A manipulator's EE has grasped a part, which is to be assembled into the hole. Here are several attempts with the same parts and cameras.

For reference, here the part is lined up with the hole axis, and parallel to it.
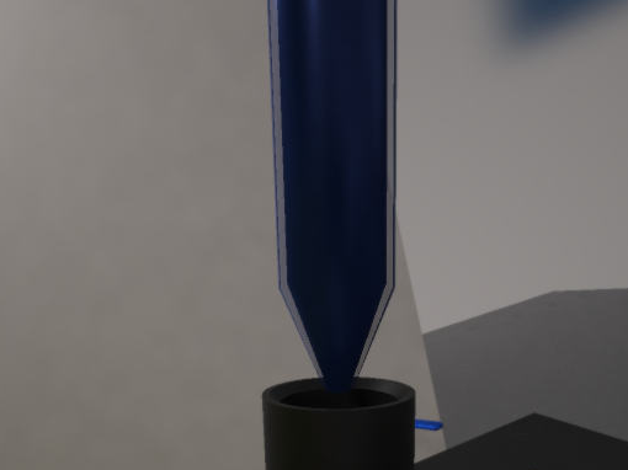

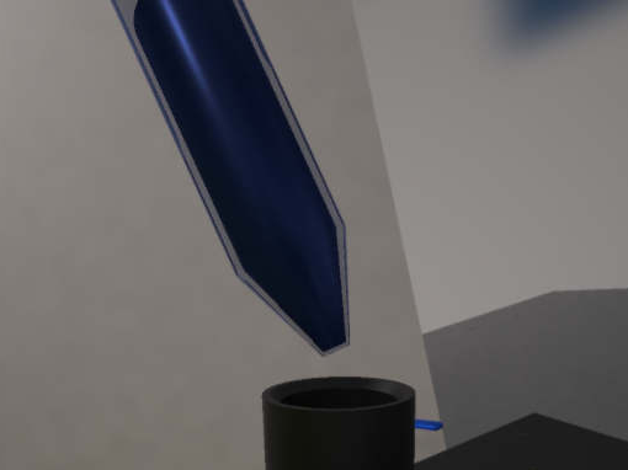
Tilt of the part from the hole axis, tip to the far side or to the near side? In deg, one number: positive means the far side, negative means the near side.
-10

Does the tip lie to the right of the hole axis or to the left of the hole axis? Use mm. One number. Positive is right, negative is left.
-0.3

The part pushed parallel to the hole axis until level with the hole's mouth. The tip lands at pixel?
(337, 395)

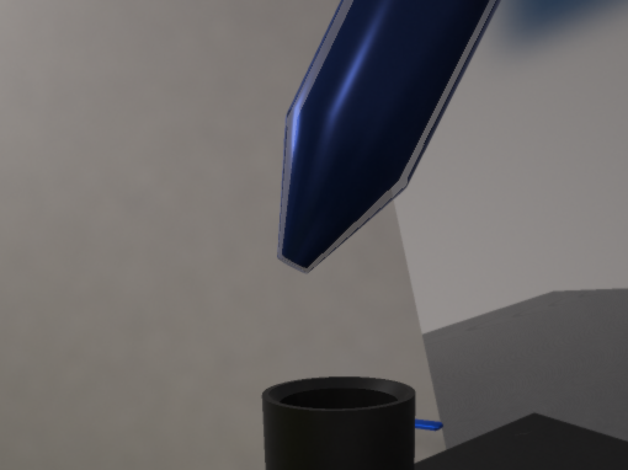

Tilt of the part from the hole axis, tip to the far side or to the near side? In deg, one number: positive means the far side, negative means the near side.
-4

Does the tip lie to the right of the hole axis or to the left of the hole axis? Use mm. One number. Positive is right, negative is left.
-7.7

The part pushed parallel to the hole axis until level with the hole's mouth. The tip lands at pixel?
(297, 403)

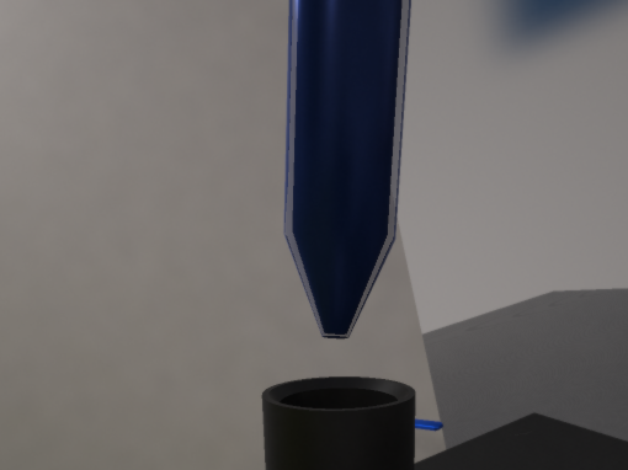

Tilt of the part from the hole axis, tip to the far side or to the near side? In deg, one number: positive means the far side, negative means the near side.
0

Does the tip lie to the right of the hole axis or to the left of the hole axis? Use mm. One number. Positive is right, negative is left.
-0.5

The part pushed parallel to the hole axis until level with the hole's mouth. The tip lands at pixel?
(336, 385)

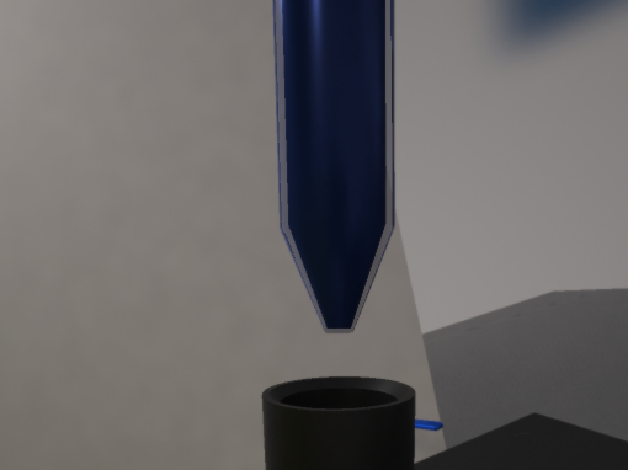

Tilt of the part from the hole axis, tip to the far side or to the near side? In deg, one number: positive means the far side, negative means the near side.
-3

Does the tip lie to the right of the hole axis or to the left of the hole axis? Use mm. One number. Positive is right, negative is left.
0.3

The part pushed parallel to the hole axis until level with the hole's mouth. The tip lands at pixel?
(340, 388)

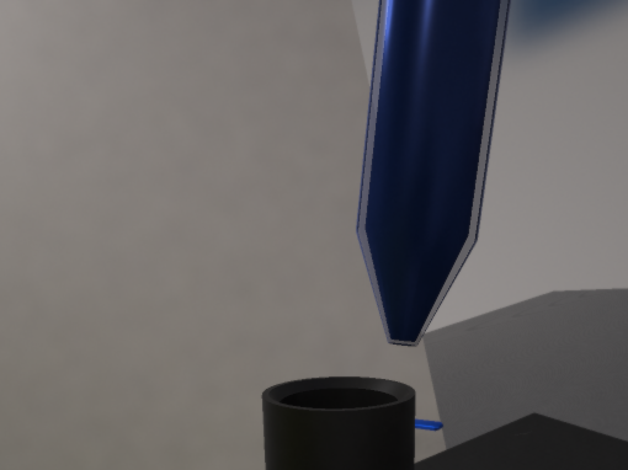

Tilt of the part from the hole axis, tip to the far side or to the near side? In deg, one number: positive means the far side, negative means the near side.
-2

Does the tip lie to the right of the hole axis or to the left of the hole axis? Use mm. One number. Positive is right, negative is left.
12.1

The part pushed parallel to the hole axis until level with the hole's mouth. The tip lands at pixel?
(401, 391)

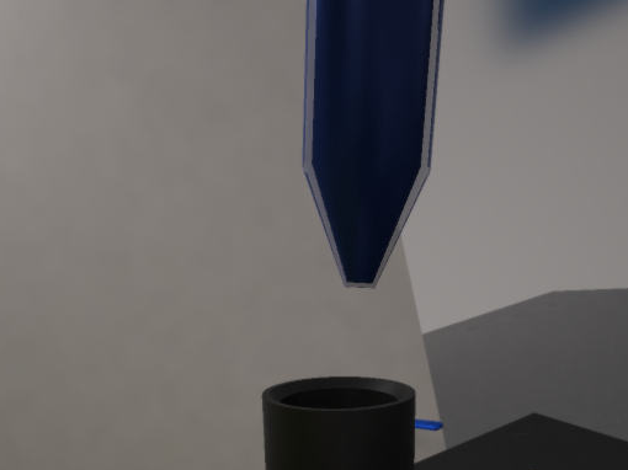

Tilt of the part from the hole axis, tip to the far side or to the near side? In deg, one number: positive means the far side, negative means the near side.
2

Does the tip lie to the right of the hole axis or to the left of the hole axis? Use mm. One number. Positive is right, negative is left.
4.1

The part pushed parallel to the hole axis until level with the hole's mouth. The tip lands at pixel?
(360, 394)

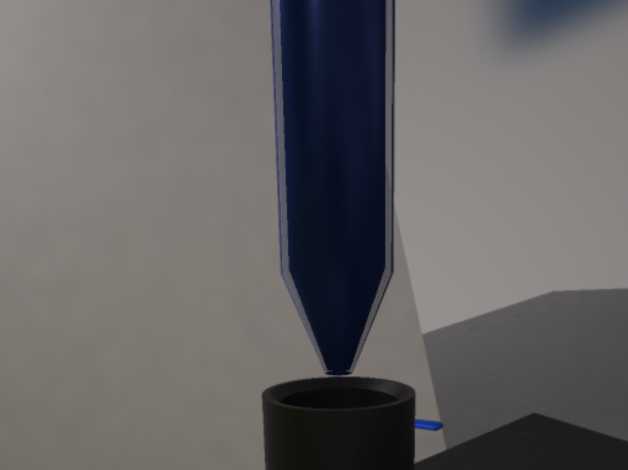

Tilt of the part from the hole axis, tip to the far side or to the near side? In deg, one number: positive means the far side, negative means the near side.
0

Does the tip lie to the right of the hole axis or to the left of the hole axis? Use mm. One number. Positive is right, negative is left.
0.1

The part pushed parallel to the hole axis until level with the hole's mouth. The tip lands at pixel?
(339, 387)
